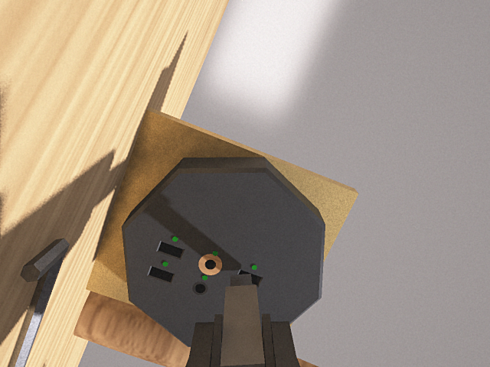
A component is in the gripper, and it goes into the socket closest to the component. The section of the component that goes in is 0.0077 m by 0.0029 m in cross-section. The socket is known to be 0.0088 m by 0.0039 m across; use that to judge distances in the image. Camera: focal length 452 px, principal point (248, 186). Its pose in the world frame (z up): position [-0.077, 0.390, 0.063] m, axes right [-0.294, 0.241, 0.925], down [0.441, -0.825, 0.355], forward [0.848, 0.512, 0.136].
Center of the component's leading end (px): (241, 277)
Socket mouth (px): (249, 278)
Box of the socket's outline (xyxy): [236, 270, 261, 286]
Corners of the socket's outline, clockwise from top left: (240, 270), (261, 277), (257, 286), (236, 278)
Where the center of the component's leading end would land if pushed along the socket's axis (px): (241, 275)
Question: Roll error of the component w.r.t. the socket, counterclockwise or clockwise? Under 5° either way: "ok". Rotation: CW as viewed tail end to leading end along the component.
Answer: Counterclockwise
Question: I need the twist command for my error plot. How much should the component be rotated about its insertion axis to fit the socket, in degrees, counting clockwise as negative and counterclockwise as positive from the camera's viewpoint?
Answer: -25°
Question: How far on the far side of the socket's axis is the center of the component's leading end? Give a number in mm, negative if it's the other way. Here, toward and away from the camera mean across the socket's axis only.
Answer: -1.5
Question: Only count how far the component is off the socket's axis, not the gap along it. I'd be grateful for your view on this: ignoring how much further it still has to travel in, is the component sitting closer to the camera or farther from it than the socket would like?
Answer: closer
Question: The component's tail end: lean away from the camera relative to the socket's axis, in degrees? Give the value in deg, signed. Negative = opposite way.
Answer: -9
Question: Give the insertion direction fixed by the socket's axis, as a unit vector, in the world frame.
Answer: [0.67, 0.74, 0.00]
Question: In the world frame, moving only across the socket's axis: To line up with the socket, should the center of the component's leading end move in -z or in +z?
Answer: +z
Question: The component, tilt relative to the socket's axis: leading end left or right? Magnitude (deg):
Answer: 0°
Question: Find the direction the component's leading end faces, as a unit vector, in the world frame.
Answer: [0.77, 0.63, 0.06]
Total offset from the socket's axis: 3.5 mm
